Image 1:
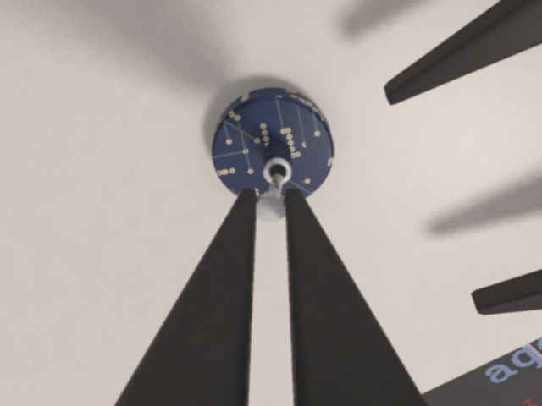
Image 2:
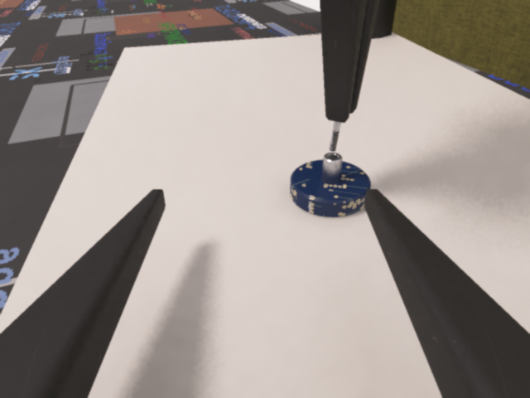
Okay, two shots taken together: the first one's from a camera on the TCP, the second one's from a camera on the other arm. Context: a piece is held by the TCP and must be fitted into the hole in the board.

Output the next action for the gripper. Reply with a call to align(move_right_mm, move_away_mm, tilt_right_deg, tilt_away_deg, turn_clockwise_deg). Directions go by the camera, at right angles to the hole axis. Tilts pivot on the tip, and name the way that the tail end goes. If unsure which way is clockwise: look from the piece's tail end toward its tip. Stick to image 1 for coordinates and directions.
align(0.1, -0.6, 6, 4, 0)
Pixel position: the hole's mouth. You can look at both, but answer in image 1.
[277, 172]
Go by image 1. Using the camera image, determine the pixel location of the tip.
[277, 178]
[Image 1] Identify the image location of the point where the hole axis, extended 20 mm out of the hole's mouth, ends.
[278, 211]
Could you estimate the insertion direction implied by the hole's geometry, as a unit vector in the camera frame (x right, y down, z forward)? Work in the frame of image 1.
[0.00, -0.51, 0.86]
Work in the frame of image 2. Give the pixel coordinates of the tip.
[332, 150]
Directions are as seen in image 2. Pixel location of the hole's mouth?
[332, 156]
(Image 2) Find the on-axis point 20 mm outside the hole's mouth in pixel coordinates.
[337, 110]
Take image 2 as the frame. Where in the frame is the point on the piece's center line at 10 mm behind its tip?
[336, 127]
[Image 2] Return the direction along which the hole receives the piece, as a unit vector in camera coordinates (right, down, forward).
[0.02, 0.81, 0.58]
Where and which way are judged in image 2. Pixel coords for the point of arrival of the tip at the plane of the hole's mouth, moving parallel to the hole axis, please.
[331, 156]
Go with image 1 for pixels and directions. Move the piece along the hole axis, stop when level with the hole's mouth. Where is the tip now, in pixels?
[277, 174]
